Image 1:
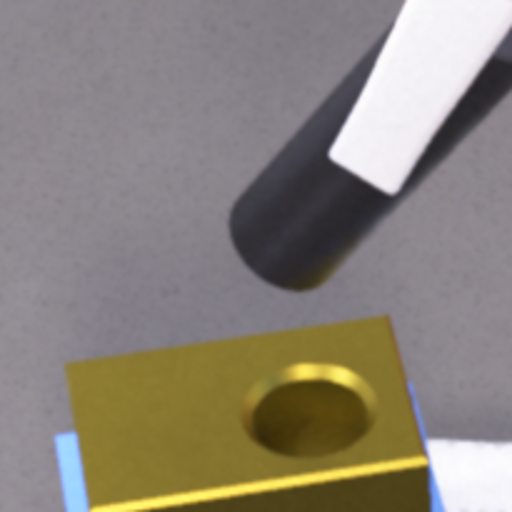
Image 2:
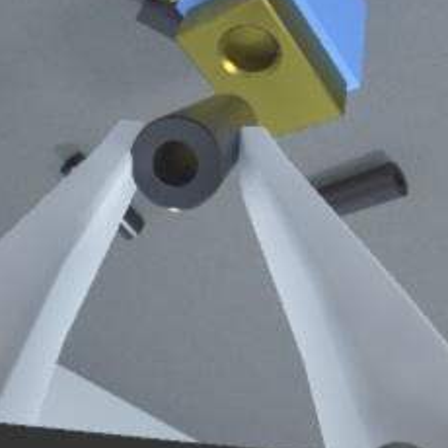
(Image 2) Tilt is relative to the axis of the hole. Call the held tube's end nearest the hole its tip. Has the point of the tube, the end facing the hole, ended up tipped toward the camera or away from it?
Away from it
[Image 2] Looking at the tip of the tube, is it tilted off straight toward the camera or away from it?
Away
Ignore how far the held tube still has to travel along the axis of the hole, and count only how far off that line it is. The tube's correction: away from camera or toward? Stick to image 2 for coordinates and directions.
Toward the camera.
